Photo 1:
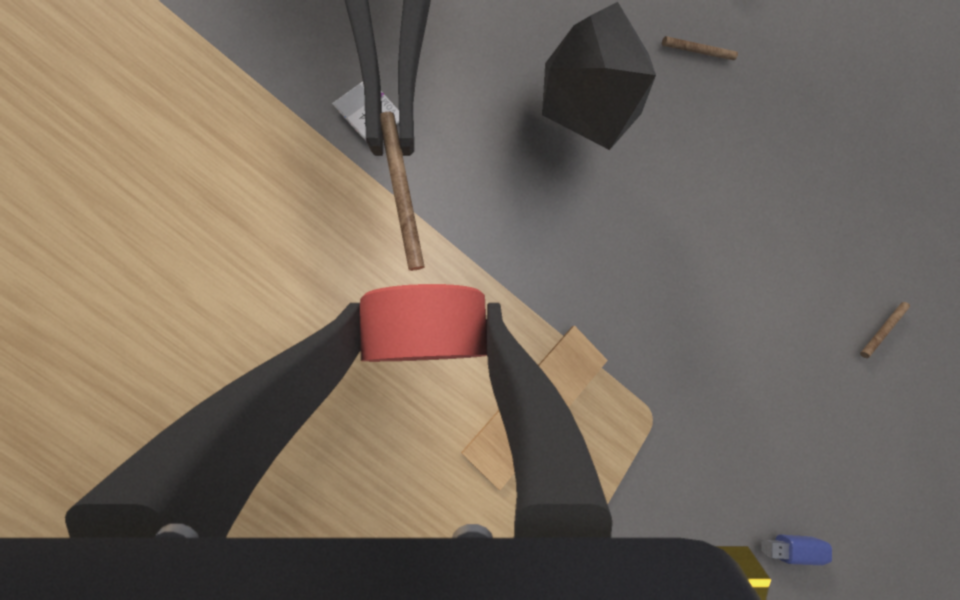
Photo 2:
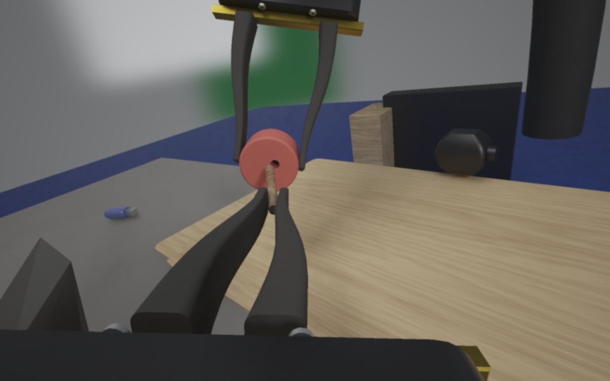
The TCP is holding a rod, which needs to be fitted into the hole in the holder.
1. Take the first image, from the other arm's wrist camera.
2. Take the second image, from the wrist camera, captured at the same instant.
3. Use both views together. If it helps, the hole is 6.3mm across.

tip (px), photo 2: (269, 169)
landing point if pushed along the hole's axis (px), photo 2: (271, 164)
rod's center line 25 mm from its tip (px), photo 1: (402, 195)
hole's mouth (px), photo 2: (274, 164)
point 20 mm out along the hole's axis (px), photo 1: (408, 234)
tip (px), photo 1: (416, 268)
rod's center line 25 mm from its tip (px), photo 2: (271, 185)

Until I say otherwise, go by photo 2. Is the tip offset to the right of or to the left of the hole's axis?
left

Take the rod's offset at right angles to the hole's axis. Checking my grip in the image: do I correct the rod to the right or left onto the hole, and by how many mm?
Right, 2 mm

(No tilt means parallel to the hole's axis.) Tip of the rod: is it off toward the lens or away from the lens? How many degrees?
Away from the lens, 3.1°

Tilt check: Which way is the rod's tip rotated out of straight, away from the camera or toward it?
The tip is rotated 3.1° away from the camera.
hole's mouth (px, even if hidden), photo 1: (409, 294)
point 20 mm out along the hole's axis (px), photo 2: (271, 176)

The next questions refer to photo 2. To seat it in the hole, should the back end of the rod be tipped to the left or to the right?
left

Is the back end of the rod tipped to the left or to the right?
right

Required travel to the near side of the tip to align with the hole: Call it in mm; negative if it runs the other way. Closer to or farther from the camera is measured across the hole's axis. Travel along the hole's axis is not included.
1

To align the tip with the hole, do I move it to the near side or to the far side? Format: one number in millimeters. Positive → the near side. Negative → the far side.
1
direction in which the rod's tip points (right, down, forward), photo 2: [-0.14, -0.43, 0.89]
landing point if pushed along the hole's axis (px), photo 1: (417, 294)

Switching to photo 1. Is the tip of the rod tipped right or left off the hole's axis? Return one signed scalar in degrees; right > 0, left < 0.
9.3
